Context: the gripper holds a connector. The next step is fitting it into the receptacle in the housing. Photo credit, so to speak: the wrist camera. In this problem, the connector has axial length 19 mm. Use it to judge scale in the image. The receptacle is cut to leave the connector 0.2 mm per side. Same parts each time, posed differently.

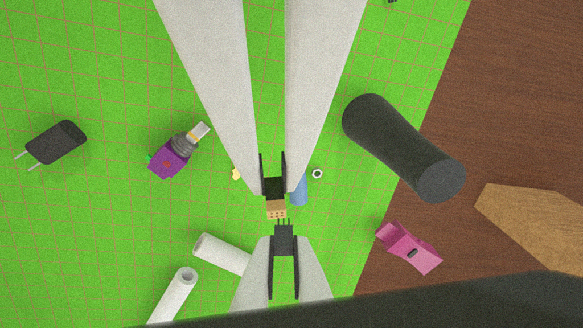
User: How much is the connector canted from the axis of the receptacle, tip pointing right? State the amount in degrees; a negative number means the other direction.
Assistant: 6

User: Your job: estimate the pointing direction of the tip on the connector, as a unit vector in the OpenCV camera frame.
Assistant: [-0.02, -0.53, 0.85]

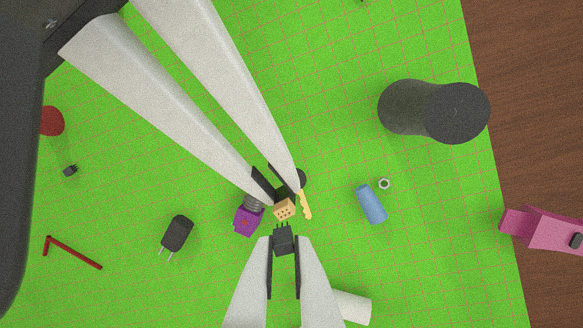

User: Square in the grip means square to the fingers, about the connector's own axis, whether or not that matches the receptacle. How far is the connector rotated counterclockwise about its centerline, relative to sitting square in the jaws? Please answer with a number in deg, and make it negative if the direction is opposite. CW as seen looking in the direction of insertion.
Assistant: 14

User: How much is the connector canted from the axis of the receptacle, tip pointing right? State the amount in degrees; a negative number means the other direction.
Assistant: -4

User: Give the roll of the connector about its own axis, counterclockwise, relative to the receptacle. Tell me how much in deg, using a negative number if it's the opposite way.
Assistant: -19

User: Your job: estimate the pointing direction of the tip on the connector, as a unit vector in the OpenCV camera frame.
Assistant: [-0.05, -0.34, 0.94]

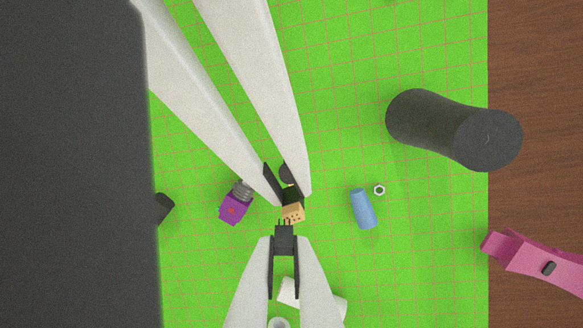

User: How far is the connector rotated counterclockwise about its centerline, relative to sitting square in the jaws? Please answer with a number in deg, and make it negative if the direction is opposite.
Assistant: 0

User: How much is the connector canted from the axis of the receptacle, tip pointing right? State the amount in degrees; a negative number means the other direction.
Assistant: -1

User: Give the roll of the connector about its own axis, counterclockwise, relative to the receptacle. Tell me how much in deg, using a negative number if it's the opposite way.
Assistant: -24

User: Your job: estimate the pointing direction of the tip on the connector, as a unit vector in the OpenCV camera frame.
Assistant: [0.00, -0.50, 0.87]

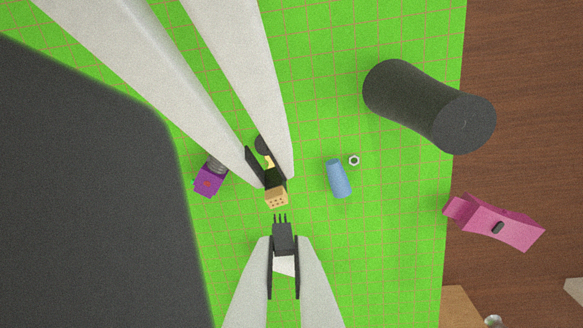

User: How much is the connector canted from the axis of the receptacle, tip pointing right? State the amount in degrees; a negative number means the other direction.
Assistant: -4

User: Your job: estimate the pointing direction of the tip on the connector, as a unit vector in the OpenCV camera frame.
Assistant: [-0.14, -0.73, 0.67]

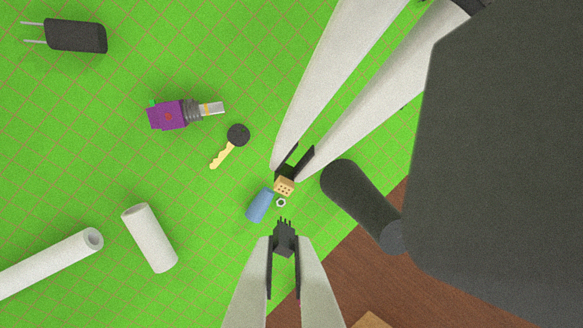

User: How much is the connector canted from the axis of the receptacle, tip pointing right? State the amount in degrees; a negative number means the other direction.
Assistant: 0

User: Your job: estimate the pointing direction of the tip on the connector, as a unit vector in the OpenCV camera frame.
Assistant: [-0.02, -0.53, 0.85]

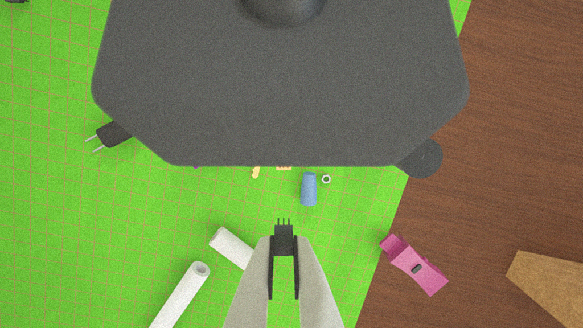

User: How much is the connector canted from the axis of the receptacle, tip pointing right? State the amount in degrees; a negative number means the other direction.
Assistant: 0

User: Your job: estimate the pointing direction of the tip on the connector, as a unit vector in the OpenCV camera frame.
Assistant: [-0.02, -0.53, 0.85]

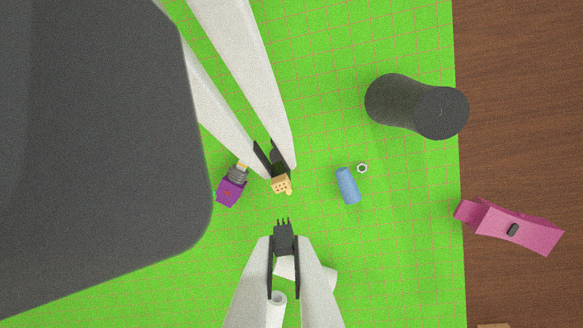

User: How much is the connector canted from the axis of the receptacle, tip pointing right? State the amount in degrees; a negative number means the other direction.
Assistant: 0

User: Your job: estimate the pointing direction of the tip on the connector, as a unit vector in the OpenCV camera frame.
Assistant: [-0.02, -0.53, 0.85]

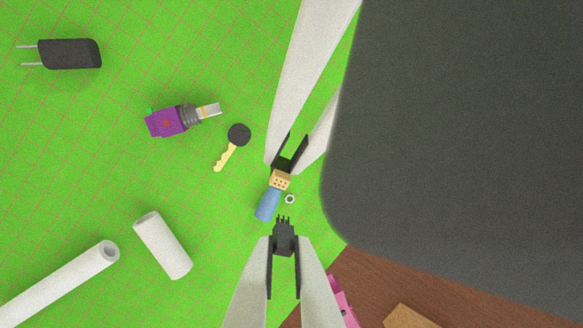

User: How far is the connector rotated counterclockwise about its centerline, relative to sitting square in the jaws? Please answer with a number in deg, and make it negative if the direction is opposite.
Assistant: -23

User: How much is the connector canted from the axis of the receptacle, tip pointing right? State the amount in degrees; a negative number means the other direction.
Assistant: -2

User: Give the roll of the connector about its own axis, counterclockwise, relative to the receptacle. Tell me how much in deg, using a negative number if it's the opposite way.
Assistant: 2

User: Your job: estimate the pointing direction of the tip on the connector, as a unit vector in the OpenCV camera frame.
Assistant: [-0.05, -0.65, 0.76]
